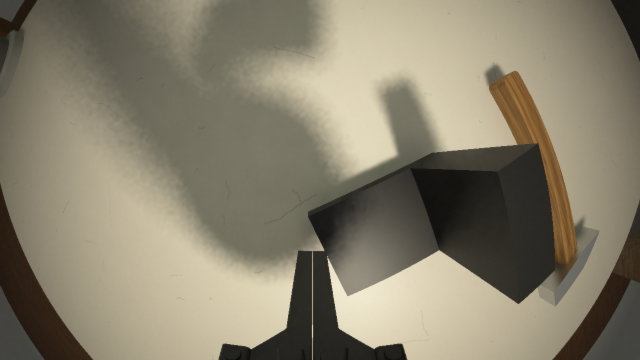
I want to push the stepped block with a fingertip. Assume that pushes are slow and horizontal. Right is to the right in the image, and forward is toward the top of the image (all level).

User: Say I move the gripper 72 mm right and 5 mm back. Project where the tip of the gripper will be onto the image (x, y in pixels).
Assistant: (467, 261)

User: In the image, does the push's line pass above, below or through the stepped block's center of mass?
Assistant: Below it

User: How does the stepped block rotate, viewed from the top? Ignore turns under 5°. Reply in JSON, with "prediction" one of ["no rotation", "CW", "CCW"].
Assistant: {"prediction": "CCW"}

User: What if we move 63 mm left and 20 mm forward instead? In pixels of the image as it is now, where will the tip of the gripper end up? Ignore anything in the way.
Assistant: (166, 211)

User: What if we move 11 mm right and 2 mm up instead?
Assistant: (340, 266)
